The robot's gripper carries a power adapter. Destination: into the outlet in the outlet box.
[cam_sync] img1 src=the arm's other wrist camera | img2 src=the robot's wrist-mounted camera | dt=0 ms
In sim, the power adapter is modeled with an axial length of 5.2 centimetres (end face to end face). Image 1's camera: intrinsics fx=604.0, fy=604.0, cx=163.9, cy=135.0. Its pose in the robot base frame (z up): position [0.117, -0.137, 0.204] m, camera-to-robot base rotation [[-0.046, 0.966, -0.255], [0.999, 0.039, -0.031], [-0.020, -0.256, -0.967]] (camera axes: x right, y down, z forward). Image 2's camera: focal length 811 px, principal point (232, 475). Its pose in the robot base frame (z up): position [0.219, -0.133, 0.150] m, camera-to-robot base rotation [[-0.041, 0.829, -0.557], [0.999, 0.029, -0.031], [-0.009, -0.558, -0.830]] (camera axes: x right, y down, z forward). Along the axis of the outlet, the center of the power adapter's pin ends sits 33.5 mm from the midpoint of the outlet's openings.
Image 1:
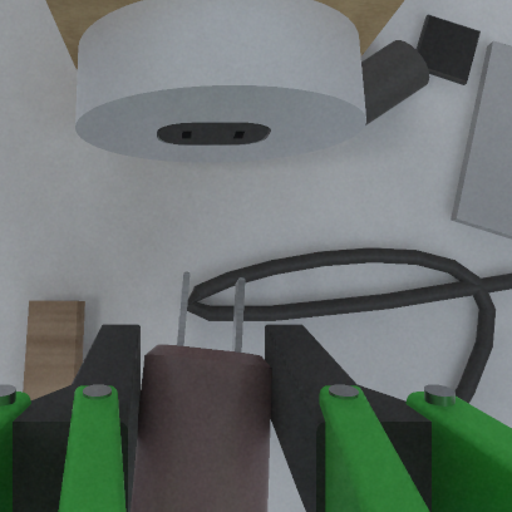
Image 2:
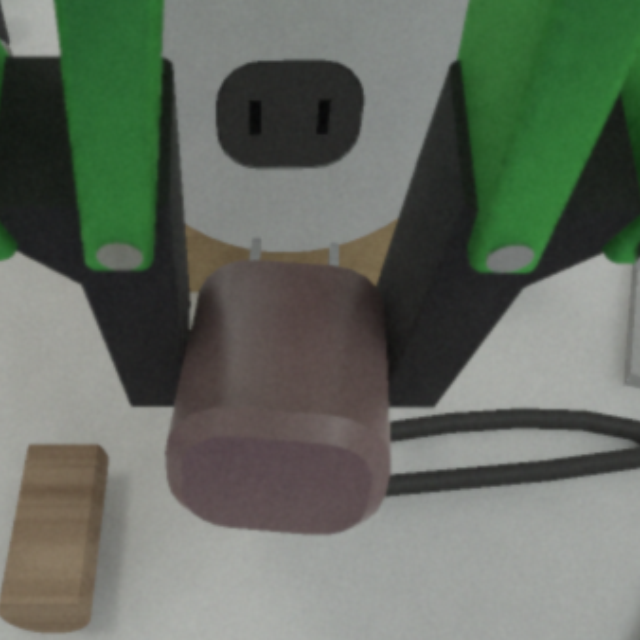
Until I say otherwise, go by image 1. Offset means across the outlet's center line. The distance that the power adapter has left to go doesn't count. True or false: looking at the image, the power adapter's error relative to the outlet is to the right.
False
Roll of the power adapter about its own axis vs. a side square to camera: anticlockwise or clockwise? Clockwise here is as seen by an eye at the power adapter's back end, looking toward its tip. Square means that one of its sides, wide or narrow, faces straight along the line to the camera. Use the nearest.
Clockwise
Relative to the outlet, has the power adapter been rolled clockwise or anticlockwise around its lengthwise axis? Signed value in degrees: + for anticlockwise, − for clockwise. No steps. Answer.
-1
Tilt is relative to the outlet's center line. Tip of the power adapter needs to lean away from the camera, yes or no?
No
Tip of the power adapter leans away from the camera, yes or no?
Yes
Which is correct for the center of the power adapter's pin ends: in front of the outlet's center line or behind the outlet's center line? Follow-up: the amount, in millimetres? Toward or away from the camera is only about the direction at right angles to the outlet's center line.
3.7 mm behind
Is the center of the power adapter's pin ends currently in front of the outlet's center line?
No
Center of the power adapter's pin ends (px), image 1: (213, 276)
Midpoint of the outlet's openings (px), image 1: (212, 134)
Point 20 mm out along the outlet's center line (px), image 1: (214, 217)
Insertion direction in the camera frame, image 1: [0.00, -0.97, 0.26]
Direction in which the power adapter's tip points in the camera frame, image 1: [0.10, -0.91, 0.39]
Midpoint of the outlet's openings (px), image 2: (289, 117)
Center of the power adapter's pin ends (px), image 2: (294, 255)
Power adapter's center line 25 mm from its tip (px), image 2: (286, 350)
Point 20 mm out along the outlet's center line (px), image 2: (294, 185)
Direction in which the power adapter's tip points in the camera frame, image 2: [0.10, -0.73, 0.67]
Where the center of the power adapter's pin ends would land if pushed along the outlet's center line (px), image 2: (286, 135)
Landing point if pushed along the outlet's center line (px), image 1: (210, 138)
